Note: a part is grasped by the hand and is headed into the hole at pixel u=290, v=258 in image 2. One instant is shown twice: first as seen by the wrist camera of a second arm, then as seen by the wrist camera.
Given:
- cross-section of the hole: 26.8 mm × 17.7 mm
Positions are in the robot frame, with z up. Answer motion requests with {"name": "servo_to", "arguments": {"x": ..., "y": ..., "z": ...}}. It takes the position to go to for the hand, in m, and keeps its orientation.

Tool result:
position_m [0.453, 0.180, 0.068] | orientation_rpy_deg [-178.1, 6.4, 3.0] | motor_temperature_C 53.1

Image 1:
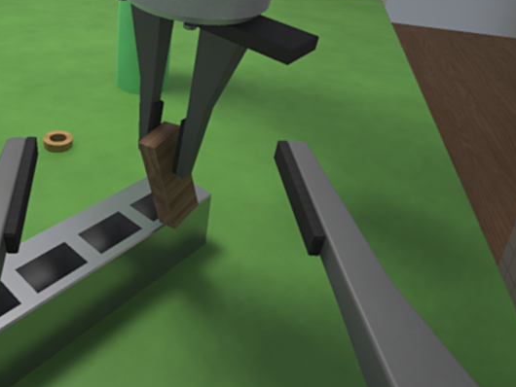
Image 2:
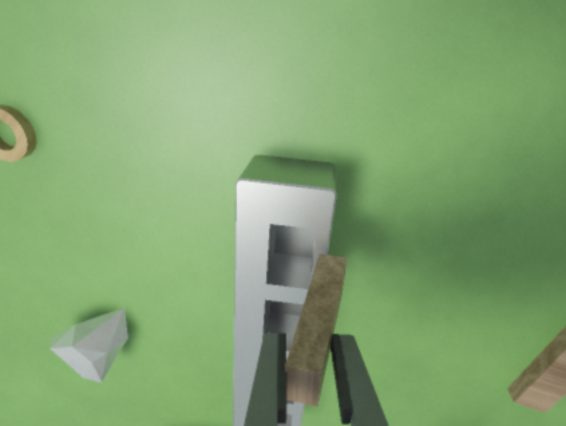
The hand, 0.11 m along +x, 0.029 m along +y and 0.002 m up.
{"name": "servo_to", "arguments": {"x": 0.563, "y": 0.209, "z": 0.070}}
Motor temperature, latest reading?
53.1 C
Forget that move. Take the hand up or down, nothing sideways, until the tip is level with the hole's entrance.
{"name": "servo_to", "arguments": {"x": 0.453, "y": 0.180, "z": 0.064}}
